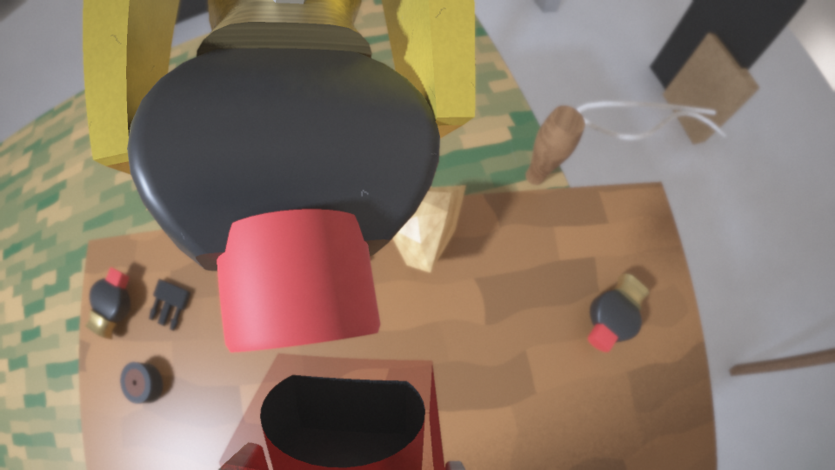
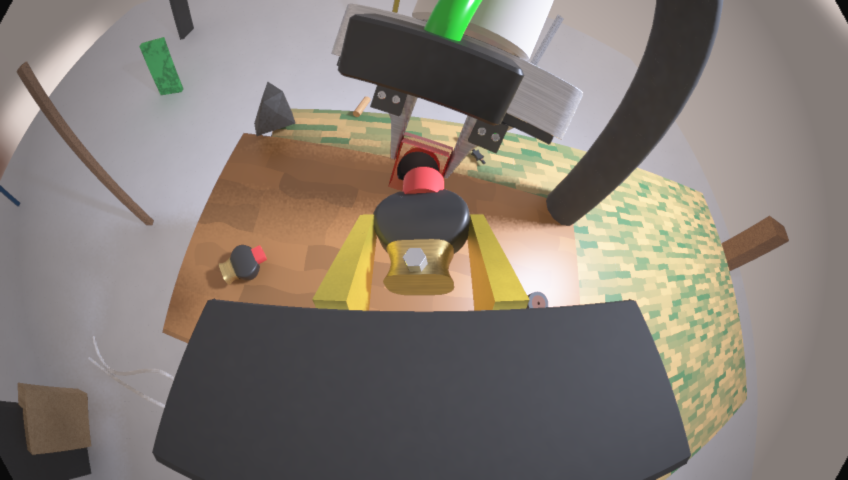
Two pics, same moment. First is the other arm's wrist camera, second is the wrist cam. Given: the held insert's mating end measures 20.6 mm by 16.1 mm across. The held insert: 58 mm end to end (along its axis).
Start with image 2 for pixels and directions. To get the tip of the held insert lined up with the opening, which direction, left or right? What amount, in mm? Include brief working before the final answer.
Tip at (423, 180), opening at (417, 172)
Gap along the axis ≈ 10.4 mm
Pushed straight in, it lands at (425, 174)
Its miss has a component of 7.9 px right
Scale that way ≈ 1.83 px/mm
Offset = 7.9 / 1.83 = 4.3 mm
So: 4.3 mm left
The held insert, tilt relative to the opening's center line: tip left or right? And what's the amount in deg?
11° left
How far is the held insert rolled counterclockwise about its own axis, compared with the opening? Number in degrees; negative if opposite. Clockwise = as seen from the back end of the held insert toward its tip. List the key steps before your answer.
Across its tip, its midline runs from (405, 181) to (442, 179)
Matched to the opening, that would run from (405, 176) to (441, 184)
So it's rolled about 23° counterclockwise
So: +23
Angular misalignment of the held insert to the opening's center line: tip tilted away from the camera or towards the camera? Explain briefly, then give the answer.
Tip at (423, 180)
50 mm back along its center line: (419, 268)
If it were straight, that would be at (411, 223)
The difference has a component of 48.1 px away from the camera
At about 2.18 px/mm, that's 48.1 / 2.18 = 22.1 mm
Its back end leans asin(22.1 / 50) = 26° that way, so its tip points towards the camera
So: towards
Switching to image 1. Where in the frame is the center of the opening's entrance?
(342, 407)
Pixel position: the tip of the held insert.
(304, 343)
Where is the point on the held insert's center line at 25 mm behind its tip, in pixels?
(285, 165)
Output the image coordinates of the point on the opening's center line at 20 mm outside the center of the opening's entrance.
(333, 275)
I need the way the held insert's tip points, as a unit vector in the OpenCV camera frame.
[0.17, 0.96, -0.22]
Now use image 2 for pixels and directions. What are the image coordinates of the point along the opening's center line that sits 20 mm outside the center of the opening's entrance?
(413, 184)
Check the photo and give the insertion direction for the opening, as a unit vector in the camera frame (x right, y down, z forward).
[0.09, -0.50, 0.86]
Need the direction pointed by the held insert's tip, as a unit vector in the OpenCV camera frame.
[0.03, -0.85, 0.52]
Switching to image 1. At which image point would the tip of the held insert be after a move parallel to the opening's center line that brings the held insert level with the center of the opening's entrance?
(311, 405)
